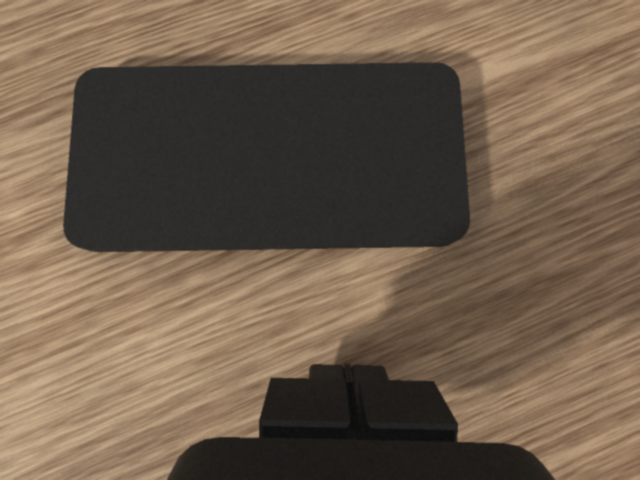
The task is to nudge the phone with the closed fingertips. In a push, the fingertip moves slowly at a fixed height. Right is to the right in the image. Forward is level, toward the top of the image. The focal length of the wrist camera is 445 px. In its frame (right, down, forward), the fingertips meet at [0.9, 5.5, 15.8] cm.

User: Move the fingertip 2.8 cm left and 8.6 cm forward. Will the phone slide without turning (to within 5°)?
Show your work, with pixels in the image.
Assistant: The push goes from [346, 393] to [272, 163].
In the image, it goes mostly up.
The center of mass is at [268, 156].
The push's line passes through the center of mass.
Pushing up, through the center of mass, slides it with almost no turn.
Answer: Yes.
